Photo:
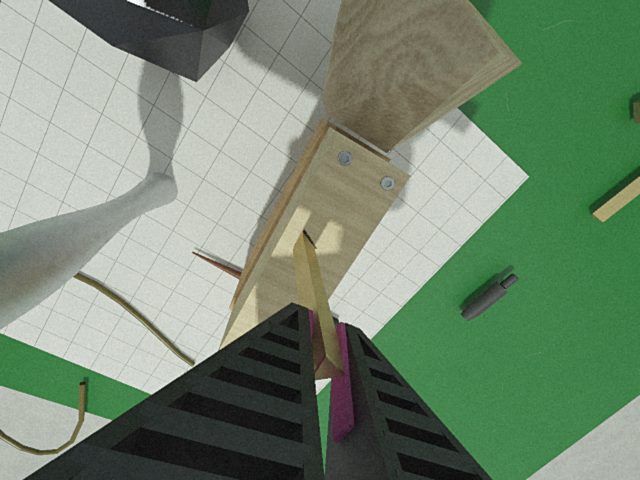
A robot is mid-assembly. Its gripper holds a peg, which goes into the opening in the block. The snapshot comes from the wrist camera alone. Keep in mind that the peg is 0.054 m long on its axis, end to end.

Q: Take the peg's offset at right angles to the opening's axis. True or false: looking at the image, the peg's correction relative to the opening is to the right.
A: True
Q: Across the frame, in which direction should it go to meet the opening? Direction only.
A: right
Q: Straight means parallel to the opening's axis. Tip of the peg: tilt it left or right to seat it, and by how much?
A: Right by 4°
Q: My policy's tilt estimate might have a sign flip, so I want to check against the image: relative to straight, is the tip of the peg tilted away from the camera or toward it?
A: The tip is tilted toward the camera.
